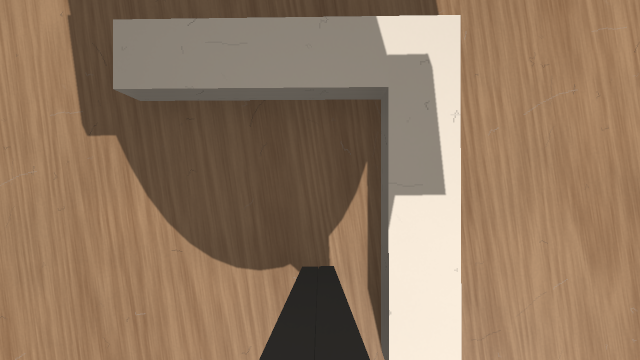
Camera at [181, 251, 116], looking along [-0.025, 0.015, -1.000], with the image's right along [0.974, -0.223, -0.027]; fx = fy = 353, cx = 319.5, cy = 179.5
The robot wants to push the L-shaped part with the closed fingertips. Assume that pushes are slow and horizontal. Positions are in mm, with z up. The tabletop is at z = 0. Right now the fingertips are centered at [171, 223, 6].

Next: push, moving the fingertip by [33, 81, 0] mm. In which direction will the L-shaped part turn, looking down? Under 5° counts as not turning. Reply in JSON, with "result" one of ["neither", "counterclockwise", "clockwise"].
{"result": "neither"}
